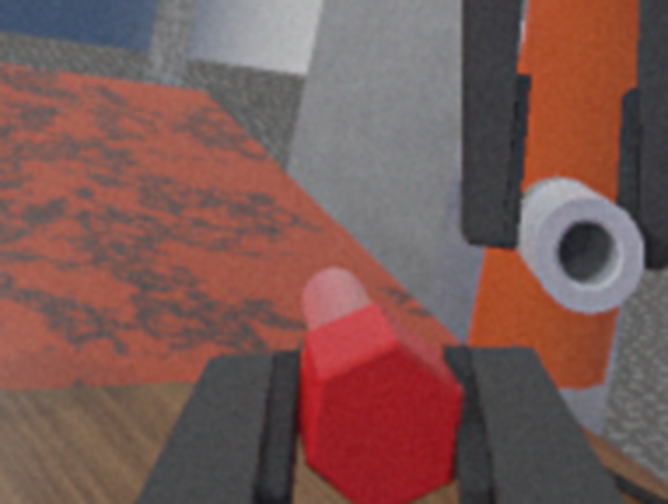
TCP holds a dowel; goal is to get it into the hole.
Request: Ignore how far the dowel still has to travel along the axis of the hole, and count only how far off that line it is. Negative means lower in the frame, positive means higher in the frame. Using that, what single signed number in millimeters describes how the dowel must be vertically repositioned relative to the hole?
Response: +2.4 mm

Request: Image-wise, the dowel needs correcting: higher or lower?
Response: Higher

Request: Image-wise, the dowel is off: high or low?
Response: Low

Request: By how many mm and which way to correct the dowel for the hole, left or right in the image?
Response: 34.9 mm right

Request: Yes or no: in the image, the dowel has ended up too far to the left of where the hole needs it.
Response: Yes

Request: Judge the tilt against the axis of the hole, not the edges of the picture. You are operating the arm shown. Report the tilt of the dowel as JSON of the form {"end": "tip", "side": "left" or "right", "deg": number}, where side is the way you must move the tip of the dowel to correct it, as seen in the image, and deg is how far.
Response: {"end": "tip", "side": "right", "deg": 5.5}
